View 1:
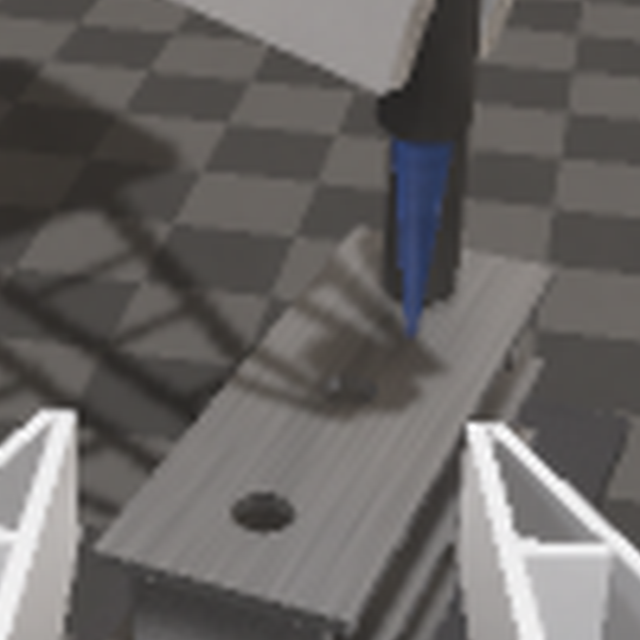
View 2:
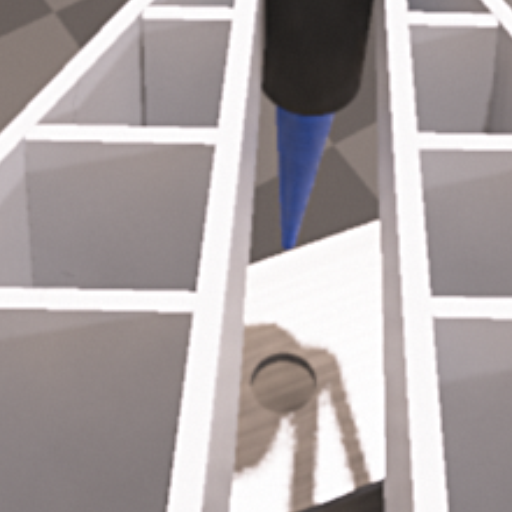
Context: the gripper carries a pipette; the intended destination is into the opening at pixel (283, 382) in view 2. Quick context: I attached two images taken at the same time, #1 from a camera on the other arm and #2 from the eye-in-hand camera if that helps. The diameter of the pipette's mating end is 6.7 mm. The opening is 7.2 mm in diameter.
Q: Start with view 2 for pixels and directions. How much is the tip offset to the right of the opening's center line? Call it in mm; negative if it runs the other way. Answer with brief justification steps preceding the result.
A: Tip at (287, 245), opening at (283, 382)
Gap along the axis ≈ 12.4 mm
Pushed straight in, it lands at (287, 306)
Its miss has a component of 3.8 px to the right
Scale that way ≈ 9.01 px/mm
Offset = 3.8 / 9.01 = 0.4 mm
=> 0.4

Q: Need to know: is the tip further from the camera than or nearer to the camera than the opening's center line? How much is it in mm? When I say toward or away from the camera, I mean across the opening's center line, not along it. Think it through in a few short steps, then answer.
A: View 2: tip at (287, 245), opening at (283, 382)
View 1: tip at (411, 332), opening at (348, 390)
Let g be the gap along the axis, d the offset away from view 2's camera, and s the offset to the right in view 2
s ≈ 0.4 mm
In view 2 it looks 14.2 mm out along the axis: 0.48 g + 0.88 d = 14.2
In view 1 it looks 6.9 mm out along the axis: 0.84 g - 0.35 d - 0.41 s = 6.9
Solving: g = 12.3 mm, d = 9.4 mm
=> 9.4 mm further

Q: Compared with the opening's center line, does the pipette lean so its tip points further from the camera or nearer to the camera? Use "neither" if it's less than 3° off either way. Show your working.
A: Tip at (287, 245)
30 mm back along its center line: (311, 60)
If it were straight, that would be at (288, 70)
The difference has a component of 11.0 px further from the camera
At about 8.18 px/mm, that's 11.0 / 8.18 = 1.3 mm
Its upper end leans asin(1.3 / 30) = 2° that way, so its tip points nearer to the camera
=> neither

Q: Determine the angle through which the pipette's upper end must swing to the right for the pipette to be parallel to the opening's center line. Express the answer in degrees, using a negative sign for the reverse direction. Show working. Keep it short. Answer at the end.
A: Tip at (287, 245)
30 mm back along its center line: (311, 60)
If it were straight, that would be at (288, 70)
The difference has a component of 22.4 px to the right
At about 10.42 px/mm, that's 22.4 / 10.42 = 2.1 mm
Its upper end leans asin(2.1 / 30) = 4° that way, so its tip points to the left
=> -4

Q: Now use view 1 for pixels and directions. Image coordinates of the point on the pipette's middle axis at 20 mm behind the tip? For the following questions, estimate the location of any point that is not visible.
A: (420, 180)

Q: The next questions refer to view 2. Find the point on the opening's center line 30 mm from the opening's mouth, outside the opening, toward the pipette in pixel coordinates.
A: (283, 227)

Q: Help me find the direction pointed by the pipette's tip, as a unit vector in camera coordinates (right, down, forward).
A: [-0.10, 0.75, 0.66]

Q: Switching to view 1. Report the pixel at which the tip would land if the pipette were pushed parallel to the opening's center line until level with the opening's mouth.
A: (405, 423)
